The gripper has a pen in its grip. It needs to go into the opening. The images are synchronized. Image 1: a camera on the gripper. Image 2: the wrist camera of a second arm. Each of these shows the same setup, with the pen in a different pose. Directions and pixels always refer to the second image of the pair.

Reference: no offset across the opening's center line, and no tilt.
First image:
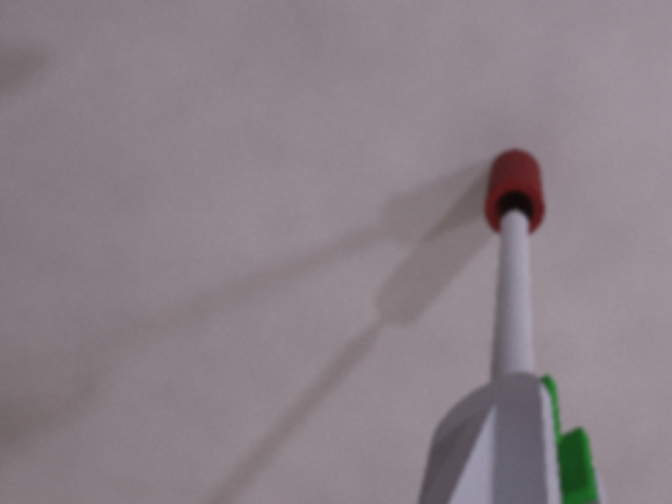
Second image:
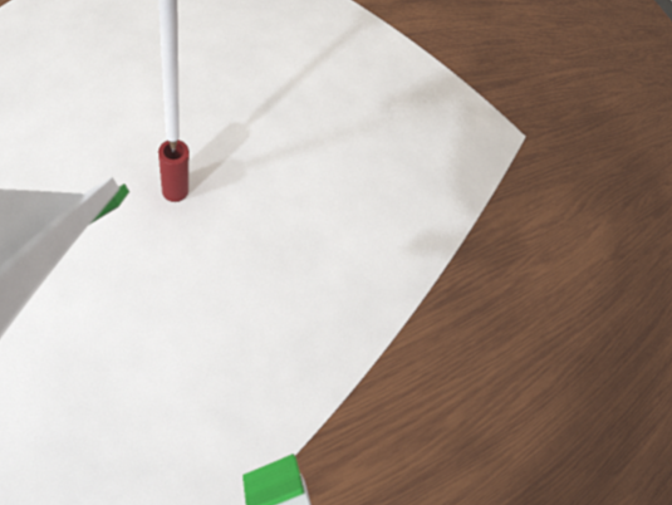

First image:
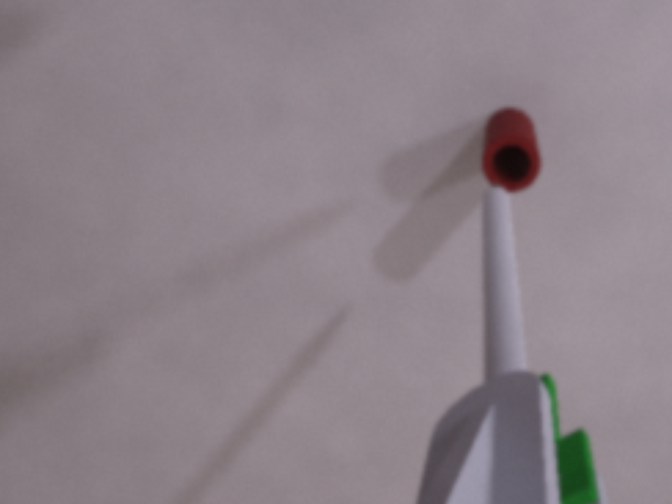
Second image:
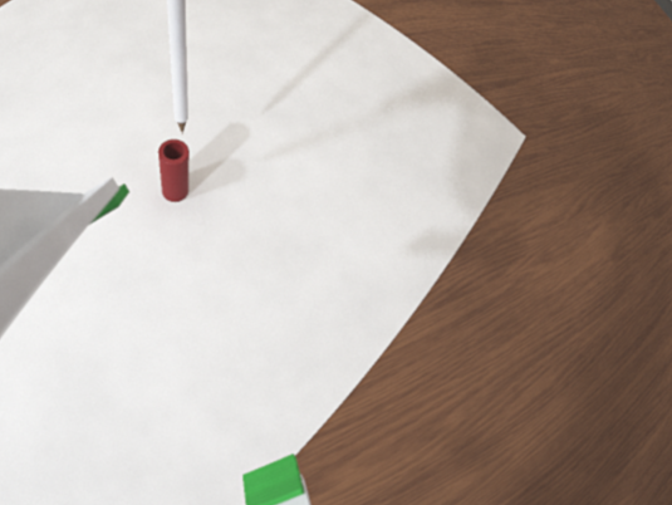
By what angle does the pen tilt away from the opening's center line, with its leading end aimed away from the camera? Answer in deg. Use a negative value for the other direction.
-1.9
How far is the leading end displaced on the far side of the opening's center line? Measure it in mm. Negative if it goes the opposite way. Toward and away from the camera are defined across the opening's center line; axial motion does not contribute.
2.5
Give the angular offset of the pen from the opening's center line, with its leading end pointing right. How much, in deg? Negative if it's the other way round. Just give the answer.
1.3
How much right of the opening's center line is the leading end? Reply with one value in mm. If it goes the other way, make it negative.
5.1
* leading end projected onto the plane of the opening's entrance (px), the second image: [182, 147]
